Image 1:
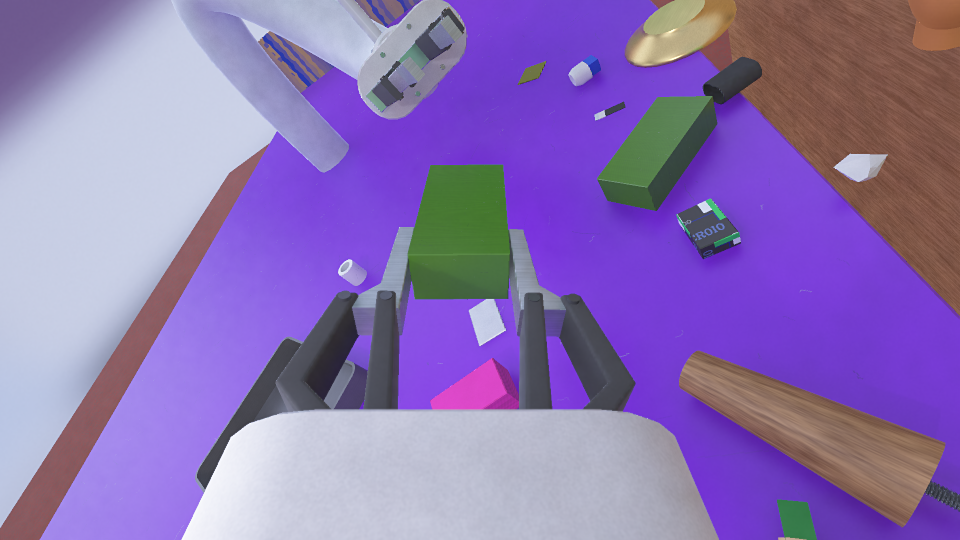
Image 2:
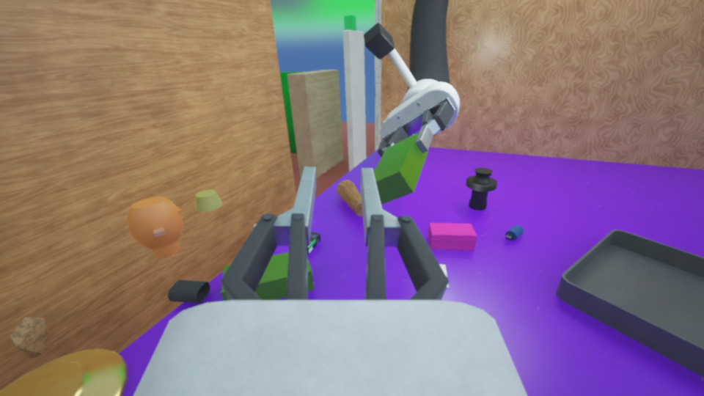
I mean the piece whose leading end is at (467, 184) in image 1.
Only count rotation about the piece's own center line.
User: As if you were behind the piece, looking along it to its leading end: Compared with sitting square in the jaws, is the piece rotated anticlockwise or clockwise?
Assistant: Anticlockwise
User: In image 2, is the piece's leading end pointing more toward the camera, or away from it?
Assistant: Toward
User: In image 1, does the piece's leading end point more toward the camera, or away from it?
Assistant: Away
